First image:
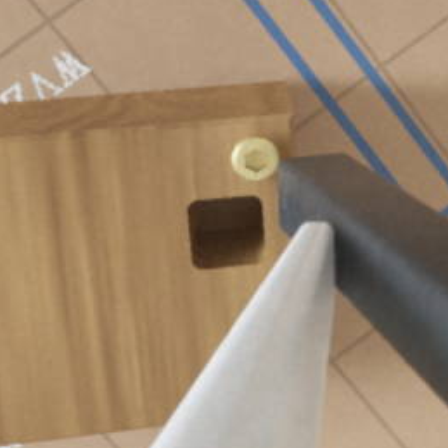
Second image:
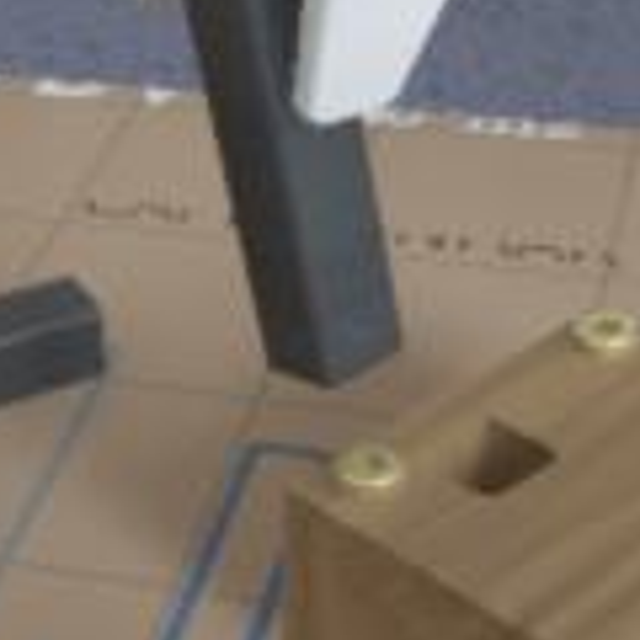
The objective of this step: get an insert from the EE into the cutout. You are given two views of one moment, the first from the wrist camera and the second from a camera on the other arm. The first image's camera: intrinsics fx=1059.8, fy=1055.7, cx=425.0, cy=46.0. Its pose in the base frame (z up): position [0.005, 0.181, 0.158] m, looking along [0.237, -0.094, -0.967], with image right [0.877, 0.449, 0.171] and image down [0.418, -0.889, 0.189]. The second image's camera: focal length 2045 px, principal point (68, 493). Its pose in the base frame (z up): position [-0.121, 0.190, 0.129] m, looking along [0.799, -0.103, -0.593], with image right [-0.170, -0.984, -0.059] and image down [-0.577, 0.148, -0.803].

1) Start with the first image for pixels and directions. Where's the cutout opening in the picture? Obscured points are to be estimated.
(226, 232)
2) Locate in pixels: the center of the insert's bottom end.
(315, 192)
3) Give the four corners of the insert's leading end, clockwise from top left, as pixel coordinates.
(276, 159), (350, 151), (353, 225), (279, 234)
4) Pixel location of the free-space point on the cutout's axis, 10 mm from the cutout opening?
(226, 260)
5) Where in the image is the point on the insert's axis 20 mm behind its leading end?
(361, 230)
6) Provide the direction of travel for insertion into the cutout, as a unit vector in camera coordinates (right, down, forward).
[-0.17, -0.19, 0.97]
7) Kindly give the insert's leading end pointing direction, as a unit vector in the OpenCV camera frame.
[-0.36, -0.09, 0.93]
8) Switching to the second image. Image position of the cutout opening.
(485, 454)
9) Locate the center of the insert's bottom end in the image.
(335, 355)
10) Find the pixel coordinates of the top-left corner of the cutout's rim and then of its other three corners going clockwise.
(406, 453), (480, 410), (564, 455), (490, 501)
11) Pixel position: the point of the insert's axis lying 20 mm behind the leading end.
(293, 156)
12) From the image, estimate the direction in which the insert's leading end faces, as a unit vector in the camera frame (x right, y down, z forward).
[0.25, 0.83, 0.49]
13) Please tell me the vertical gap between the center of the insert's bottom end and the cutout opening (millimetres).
8.9
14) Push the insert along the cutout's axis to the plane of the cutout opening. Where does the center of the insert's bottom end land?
(334, 434)
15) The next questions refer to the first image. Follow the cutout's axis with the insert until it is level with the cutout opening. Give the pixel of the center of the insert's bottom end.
(311, 171)
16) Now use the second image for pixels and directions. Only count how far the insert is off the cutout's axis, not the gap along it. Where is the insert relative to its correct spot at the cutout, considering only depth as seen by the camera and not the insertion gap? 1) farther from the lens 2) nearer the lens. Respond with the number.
1
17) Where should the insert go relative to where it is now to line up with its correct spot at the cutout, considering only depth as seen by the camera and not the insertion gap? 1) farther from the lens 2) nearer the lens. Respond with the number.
2
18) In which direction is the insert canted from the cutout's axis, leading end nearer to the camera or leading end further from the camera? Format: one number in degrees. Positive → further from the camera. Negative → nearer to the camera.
-4
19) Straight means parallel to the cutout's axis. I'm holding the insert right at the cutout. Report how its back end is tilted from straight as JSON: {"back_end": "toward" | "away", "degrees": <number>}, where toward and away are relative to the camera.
{"back_end": "away", "degrees": 4}
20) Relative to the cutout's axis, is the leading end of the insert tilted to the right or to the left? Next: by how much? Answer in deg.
12 degrees right
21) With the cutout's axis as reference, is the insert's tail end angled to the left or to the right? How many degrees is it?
12 degrees left
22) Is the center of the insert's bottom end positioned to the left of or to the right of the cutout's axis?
left
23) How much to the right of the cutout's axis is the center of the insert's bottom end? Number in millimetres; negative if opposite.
-14.0
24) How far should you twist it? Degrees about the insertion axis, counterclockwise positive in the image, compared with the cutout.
+2
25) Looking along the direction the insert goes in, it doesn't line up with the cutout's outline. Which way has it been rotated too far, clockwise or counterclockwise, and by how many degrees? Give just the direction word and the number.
clockwise 2
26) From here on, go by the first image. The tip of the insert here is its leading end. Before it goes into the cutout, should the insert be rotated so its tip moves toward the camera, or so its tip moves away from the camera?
It should be rotated so its tip moves toward the camera.
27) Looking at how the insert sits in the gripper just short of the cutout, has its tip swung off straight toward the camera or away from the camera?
Its tip has swung 5° away from the camera.
